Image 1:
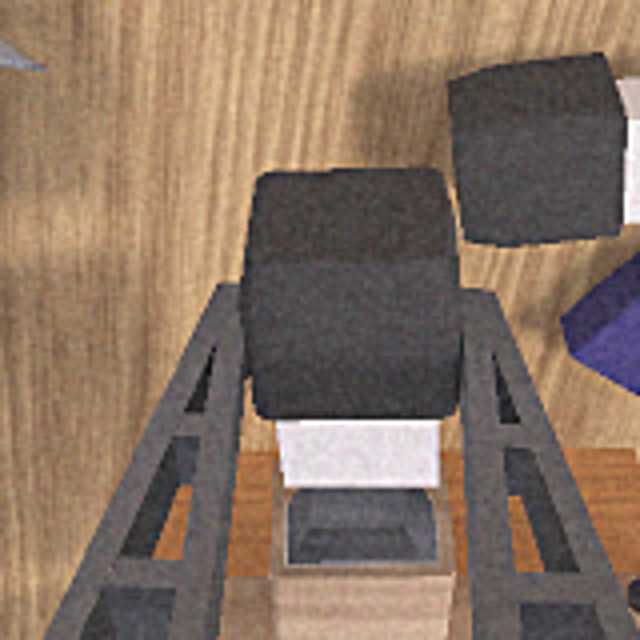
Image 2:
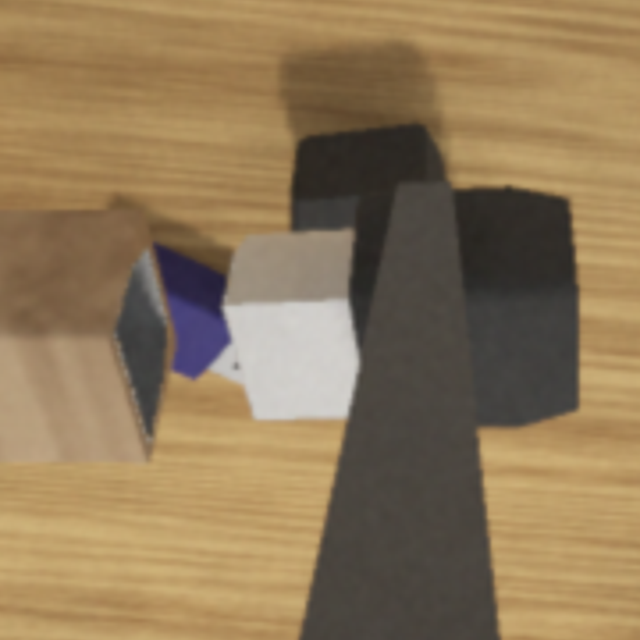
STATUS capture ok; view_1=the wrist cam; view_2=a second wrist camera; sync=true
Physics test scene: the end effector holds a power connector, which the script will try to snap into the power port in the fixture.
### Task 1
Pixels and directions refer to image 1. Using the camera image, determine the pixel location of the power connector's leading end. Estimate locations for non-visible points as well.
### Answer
(361, 440)
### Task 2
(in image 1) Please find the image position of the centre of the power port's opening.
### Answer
(360, 513)
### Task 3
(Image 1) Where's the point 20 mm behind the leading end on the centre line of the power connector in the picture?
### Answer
(354, 321)
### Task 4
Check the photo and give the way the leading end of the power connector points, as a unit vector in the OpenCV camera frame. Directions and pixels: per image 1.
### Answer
[0.06, 0.74, 0.67]
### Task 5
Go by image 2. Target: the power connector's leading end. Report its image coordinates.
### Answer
(247, 318)
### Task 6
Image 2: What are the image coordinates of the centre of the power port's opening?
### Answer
(145, 337)
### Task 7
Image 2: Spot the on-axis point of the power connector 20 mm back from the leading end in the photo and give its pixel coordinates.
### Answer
(432, 311)
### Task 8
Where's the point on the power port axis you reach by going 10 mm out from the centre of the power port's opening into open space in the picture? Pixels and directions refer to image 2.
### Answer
(238, 337)
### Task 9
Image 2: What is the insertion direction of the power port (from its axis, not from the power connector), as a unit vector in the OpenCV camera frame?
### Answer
[-1.00, 0.00, 0.06]
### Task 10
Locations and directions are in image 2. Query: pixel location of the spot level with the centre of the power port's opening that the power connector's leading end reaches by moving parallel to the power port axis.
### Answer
(150, 318)
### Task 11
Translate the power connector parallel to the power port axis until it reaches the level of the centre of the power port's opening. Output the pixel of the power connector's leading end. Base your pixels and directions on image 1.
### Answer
(359, 496)
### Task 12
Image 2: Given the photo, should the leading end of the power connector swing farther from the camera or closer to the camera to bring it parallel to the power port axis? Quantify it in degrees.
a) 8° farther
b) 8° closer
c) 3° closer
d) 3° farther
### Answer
c
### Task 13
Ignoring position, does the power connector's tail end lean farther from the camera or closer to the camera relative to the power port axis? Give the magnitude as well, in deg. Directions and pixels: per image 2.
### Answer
3° closer
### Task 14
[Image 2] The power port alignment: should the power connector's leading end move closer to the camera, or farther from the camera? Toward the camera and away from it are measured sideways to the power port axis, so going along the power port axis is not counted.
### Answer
Closer
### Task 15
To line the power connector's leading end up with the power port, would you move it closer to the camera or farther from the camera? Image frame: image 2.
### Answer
Closer
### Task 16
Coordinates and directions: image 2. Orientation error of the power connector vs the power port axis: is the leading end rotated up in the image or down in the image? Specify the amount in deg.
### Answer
2° down
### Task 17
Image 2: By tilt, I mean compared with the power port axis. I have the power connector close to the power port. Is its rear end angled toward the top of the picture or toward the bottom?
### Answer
Top
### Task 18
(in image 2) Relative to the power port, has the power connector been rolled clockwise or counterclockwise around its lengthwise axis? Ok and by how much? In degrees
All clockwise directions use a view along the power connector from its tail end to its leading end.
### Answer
3° clockwise
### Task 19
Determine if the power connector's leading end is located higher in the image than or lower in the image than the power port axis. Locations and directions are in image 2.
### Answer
Higher
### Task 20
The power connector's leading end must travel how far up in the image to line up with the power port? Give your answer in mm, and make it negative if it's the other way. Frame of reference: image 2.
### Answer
-2.0
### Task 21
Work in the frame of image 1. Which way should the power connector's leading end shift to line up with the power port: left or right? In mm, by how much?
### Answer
0.3 mm right
